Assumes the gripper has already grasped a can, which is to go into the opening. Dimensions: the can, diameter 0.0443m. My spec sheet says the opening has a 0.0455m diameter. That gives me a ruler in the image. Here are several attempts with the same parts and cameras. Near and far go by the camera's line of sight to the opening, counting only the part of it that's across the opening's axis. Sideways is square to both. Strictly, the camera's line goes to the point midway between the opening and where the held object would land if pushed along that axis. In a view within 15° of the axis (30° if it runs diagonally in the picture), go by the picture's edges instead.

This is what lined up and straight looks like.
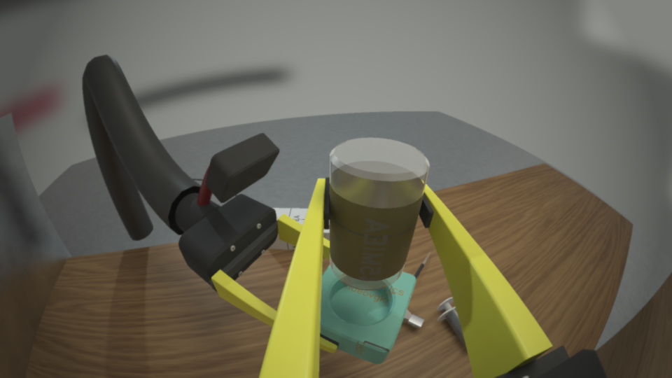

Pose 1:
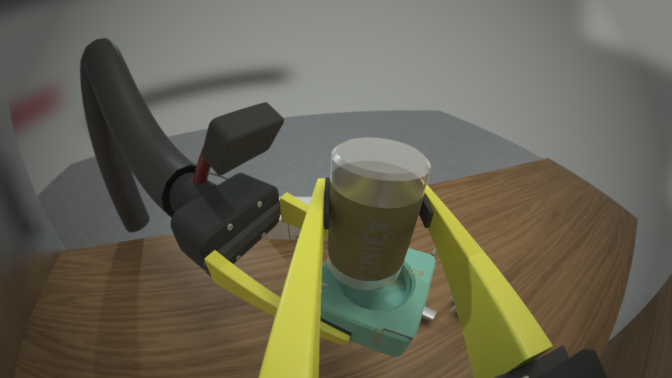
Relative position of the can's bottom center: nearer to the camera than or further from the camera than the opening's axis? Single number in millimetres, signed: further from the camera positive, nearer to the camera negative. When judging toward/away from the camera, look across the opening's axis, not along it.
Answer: +2.5

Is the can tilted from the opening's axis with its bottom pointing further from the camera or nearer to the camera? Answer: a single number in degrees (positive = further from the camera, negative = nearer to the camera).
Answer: -1

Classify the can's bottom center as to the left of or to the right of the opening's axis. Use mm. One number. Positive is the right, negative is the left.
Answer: -9.0

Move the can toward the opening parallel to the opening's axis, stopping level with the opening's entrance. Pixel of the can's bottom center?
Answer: (363, 272)

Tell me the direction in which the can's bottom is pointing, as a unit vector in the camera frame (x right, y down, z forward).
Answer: [-0.05, 0.86, 0.51]

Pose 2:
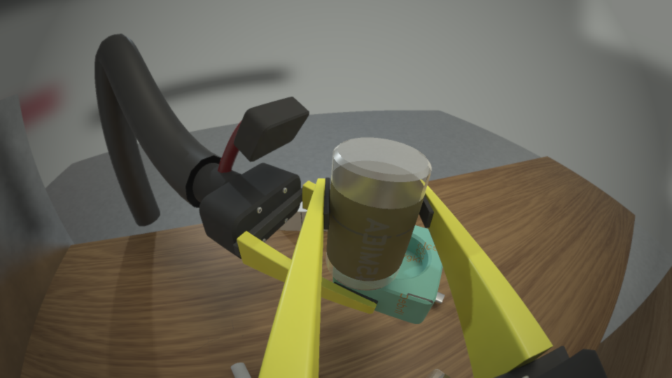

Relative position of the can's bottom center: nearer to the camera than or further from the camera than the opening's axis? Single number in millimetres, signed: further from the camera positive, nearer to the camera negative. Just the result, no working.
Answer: -24.1

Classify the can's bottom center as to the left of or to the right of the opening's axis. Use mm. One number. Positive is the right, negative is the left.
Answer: -20.8

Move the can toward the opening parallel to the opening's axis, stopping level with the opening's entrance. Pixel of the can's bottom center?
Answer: (361, 271)

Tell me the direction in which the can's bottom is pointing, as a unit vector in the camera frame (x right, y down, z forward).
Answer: [-0.07, 0.85, 0.52]

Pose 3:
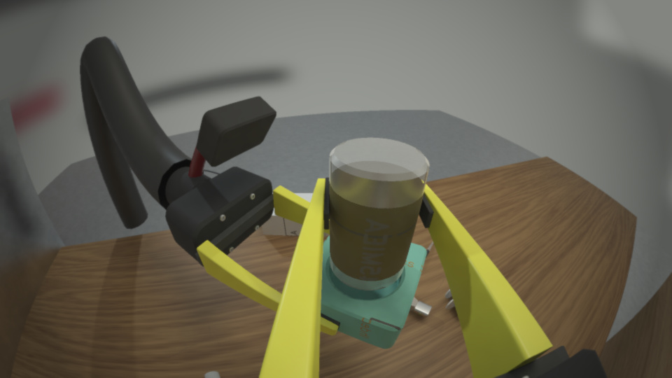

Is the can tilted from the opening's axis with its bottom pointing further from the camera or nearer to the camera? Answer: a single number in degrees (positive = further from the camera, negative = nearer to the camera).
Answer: 0

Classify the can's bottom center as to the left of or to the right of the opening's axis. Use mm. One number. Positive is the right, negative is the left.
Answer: +0.1

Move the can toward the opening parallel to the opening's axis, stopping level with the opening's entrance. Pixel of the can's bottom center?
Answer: (366, 267)

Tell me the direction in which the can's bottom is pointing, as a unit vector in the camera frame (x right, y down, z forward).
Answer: [-0.01, 0.86, 0.51]

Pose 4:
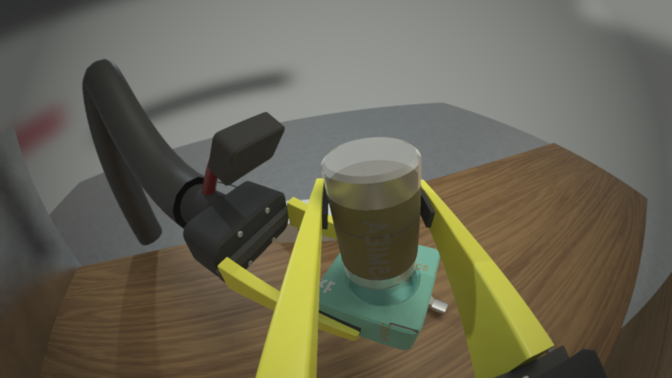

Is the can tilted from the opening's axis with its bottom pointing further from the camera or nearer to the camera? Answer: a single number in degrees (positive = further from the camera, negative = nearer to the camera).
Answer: +1

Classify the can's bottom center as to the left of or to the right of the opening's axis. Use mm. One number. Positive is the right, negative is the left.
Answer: -2.4

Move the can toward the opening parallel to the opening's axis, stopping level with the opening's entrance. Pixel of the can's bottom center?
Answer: (378, 273)

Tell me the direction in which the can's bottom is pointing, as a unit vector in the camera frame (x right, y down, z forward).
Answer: [0.17, 0.84, 0.51]

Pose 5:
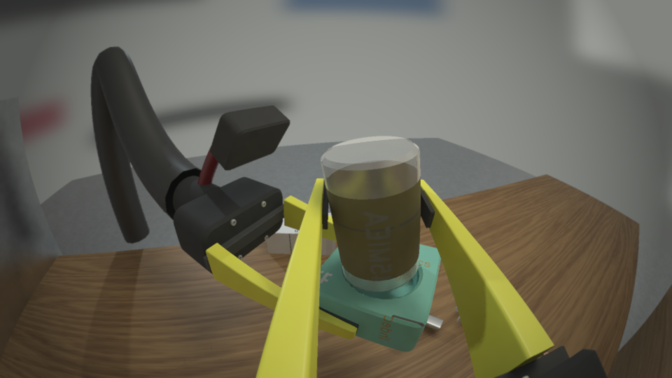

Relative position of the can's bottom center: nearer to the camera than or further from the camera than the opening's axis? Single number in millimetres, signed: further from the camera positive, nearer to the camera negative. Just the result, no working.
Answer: -2.3

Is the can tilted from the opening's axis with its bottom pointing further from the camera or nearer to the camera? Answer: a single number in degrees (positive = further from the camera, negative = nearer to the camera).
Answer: +4

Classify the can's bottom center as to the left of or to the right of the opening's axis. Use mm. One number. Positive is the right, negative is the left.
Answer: -1.7

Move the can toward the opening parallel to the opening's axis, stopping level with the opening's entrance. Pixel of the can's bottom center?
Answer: (379, 270)

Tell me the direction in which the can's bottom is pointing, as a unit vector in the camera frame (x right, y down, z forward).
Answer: [0.16, 0.90, 0.42]

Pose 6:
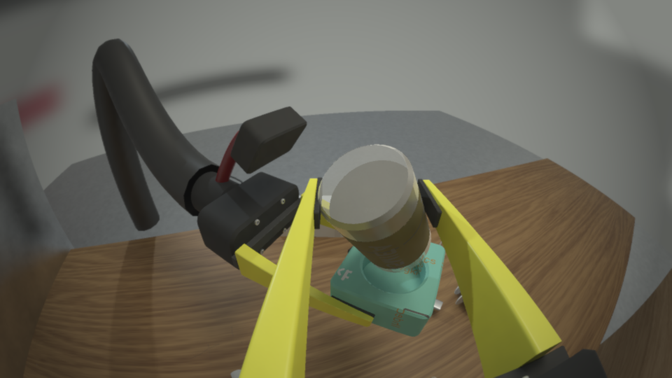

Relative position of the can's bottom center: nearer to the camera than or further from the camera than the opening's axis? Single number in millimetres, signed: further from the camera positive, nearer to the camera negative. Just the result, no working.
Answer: +4.4

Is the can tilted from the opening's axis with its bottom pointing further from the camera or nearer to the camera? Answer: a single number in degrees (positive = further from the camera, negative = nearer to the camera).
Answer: +30

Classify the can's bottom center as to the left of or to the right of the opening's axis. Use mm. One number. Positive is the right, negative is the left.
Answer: -2.1

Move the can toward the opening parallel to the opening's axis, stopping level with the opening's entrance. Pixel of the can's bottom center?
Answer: (393, 260)

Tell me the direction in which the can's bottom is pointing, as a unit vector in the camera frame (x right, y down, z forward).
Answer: [0.43, 0.54, 0.73]

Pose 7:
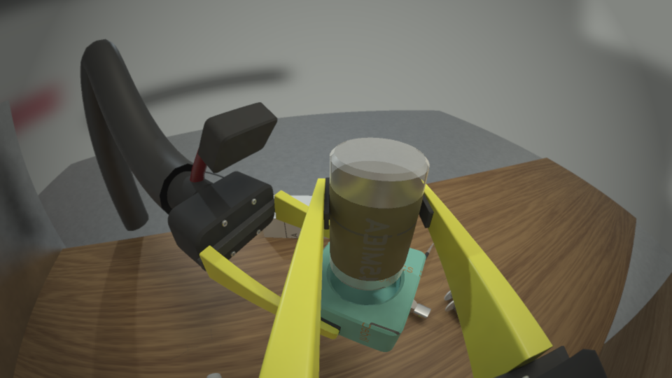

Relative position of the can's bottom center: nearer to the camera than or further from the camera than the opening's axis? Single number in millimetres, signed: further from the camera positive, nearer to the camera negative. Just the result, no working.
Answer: +0.3

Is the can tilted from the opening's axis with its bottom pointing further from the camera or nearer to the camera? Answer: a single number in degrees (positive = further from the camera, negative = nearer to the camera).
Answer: 0

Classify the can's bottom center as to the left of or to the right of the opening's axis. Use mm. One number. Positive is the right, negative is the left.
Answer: -0.5

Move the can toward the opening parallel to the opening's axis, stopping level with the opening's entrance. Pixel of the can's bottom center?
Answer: (365, 272)

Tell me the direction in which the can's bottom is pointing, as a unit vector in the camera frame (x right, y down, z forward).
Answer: [-0.01, 0.86, 0.51]
